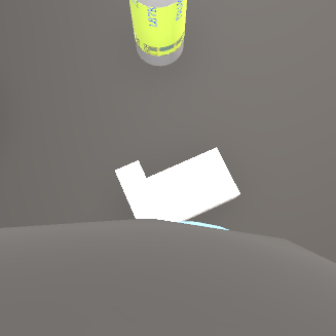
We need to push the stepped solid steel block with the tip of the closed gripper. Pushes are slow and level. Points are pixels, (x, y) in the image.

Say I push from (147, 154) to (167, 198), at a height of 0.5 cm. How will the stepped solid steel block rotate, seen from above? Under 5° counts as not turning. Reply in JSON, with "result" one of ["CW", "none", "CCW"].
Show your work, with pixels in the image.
In the image, it goes mostly down.
The center of mass is at (167, 196).
The push's line passes through the center of mass.
Pushing down, through the center of mass, slides it with almost no turn.
Answer: {"result": "none"}
